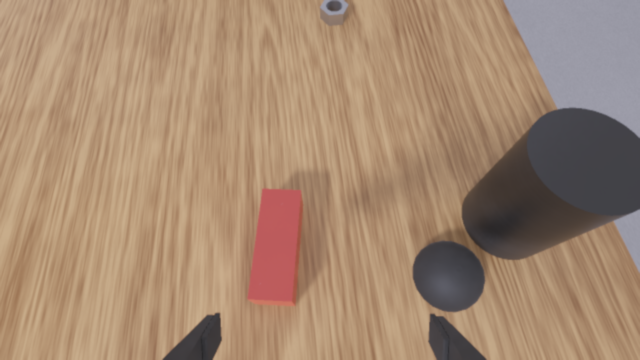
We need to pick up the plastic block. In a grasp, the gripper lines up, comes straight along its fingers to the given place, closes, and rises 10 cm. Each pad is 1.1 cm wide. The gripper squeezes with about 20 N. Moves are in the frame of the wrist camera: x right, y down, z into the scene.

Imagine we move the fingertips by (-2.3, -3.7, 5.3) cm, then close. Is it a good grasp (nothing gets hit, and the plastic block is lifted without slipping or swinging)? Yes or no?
No
